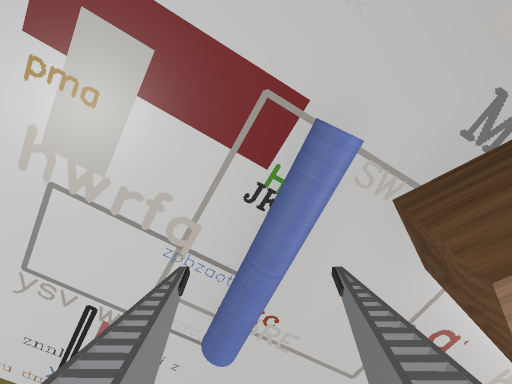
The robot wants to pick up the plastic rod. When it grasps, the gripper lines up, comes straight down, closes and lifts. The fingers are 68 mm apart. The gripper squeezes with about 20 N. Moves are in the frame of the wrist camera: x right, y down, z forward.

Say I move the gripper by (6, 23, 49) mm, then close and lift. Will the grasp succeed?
Yes.
